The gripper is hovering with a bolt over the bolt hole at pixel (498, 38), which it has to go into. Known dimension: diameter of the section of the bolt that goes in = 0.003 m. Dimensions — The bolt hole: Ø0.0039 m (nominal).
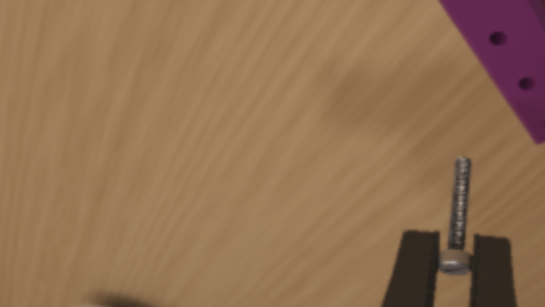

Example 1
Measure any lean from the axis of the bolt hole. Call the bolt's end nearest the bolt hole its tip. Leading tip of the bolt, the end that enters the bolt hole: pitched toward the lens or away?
Toward the lens
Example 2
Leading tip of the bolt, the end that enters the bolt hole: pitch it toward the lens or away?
Away
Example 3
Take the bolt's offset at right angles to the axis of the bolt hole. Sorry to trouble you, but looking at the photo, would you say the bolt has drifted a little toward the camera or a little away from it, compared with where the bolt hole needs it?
away
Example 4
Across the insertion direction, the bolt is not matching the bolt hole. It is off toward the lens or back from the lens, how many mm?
Back from the lens, 1.1 mm.
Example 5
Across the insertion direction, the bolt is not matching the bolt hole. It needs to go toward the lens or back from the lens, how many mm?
Toward the lens, 1.1 mm.
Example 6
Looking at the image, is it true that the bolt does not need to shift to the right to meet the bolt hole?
No
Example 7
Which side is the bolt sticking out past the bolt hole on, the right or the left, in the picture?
left
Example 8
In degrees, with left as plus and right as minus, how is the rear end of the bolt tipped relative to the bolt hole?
+2°
